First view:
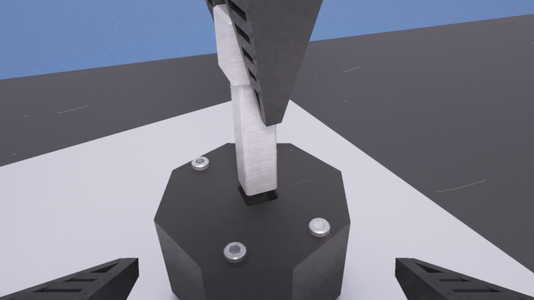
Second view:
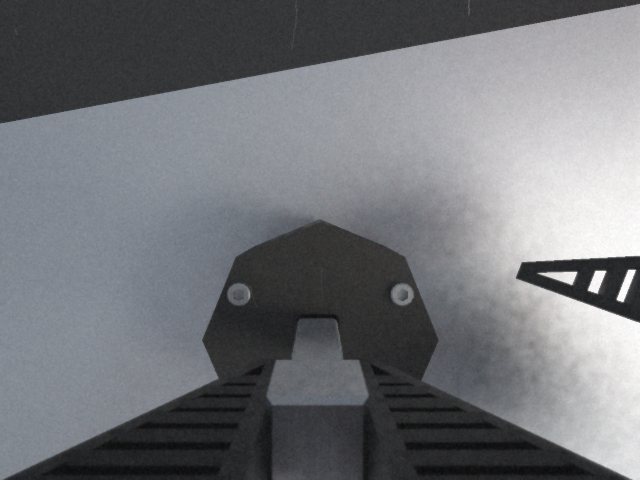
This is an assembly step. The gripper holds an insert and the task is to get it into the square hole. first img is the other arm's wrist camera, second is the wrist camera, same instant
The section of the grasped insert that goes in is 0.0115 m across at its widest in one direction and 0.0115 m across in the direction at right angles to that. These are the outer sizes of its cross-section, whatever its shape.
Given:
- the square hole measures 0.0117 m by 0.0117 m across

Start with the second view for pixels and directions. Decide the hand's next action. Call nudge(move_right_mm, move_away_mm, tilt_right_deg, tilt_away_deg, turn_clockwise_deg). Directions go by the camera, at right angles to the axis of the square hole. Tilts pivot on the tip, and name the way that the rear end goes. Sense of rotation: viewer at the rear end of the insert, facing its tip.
nudge(0.1, 0.1, 0, 0, 0)
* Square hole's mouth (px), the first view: (257, 191)
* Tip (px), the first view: (257, 182)
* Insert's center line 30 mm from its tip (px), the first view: (253, 108)
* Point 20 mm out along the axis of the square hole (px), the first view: (255, 145)
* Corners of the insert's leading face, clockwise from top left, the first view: (237, 176), (266, 169), (278, 188), (246, 196)
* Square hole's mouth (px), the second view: (317, 334)
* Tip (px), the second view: (317, 338)
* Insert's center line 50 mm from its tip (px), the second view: (317, 417)
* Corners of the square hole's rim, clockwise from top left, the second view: (298, 315), (337, 315), (337, 353), (298, 353)
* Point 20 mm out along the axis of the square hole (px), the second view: (317, 356)
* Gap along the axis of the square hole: 0.0040 m
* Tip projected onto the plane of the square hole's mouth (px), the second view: (317, 334)
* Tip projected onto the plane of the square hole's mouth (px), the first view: (257, 191)
